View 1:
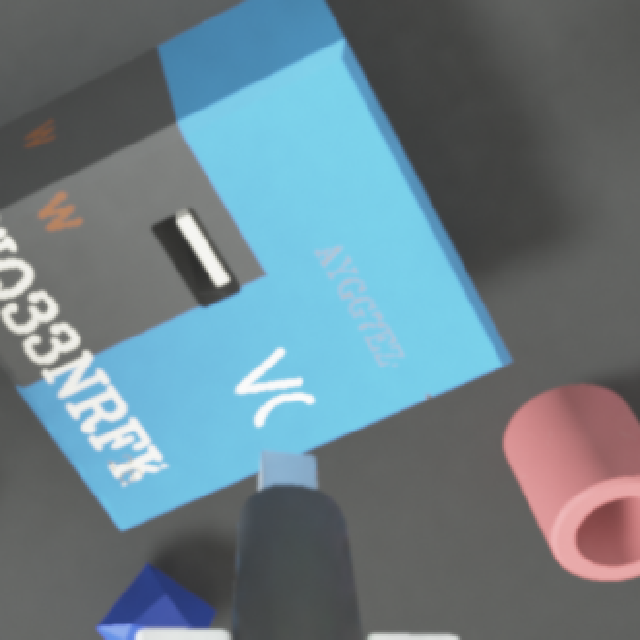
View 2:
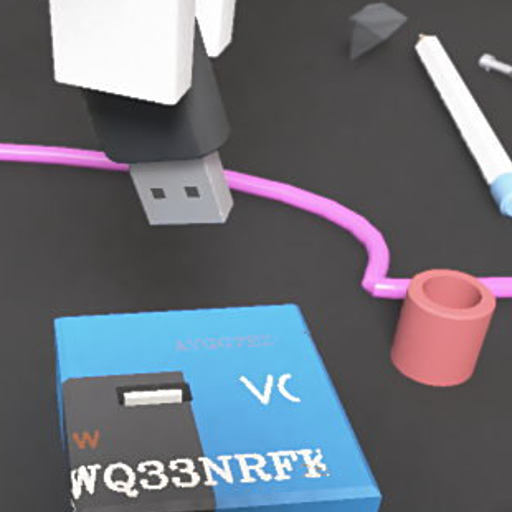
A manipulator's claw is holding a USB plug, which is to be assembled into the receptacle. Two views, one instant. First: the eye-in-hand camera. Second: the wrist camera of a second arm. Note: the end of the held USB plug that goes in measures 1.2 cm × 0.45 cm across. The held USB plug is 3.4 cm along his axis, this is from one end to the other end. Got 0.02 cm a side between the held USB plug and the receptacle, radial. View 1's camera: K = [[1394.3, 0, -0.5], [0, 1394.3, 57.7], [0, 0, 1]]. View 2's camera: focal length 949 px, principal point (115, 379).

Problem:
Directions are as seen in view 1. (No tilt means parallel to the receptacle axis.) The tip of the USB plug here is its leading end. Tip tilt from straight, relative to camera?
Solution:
20° away from the camera.
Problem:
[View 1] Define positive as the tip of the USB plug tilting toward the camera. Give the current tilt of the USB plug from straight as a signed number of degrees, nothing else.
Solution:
-20
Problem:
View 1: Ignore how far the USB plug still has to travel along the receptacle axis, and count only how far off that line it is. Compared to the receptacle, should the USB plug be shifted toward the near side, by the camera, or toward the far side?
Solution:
Toward the near side, 3.9 mm.
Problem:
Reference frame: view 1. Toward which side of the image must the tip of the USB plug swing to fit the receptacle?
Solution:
Left
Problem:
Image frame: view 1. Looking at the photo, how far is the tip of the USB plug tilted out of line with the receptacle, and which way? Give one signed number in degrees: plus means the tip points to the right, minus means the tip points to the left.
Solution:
6°
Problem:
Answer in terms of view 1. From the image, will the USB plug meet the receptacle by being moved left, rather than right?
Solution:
Yes
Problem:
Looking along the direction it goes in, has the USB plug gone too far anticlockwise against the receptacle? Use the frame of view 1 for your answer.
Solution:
No
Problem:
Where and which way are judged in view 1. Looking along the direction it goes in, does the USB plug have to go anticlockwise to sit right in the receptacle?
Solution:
Yes
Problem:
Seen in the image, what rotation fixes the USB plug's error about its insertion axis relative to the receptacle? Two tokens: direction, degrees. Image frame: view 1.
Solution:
anticlockwise 31
